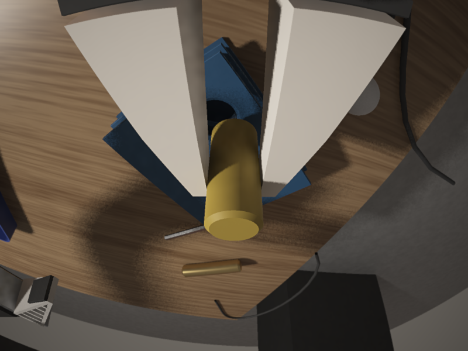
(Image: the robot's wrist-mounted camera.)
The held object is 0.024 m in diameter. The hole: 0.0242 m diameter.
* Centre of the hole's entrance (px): [215, 120]
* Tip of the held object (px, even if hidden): [234, 133]
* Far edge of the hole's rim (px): [214, 137]
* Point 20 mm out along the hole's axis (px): [212, 141]
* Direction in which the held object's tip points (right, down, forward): [0.01, -0.78, 0.63]
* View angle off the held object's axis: 42°
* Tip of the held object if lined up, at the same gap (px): [214, 128]
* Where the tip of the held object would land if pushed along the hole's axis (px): [234, 124]

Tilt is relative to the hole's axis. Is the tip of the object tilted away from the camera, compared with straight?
No

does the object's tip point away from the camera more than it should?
no

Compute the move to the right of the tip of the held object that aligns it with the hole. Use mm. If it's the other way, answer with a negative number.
-11

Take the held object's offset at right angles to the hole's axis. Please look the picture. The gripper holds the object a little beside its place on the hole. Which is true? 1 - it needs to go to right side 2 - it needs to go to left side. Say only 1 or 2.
2

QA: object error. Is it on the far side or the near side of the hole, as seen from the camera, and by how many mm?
Far side, 2 mm

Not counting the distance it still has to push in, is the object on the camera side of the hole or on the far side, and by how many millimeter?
On the far side, 2 mm.
